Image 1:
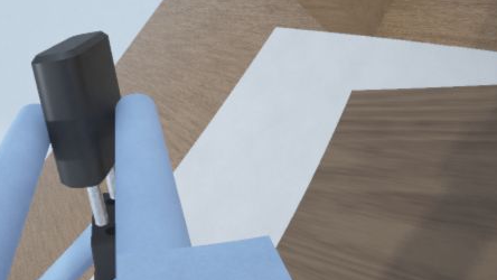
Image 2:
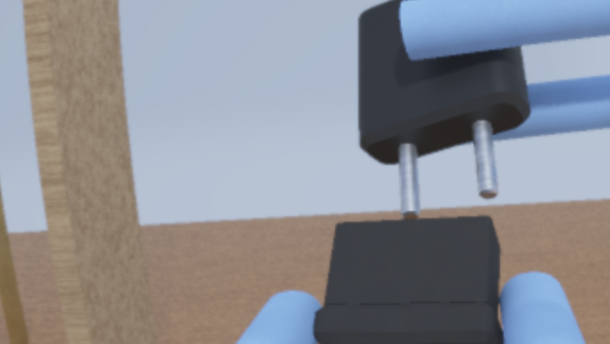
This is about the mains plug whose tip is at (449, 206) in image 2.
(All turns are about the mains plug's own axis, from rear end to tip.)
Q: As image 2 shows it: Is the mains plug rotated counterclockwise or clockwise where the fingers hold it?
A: Counterclockwise
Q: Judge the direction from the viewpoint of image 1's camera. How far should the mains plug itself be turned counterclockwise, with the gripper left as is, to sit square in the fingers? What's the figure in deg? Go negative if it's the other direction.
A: 14
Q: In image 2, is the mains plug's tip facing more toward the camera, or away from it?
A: Toward
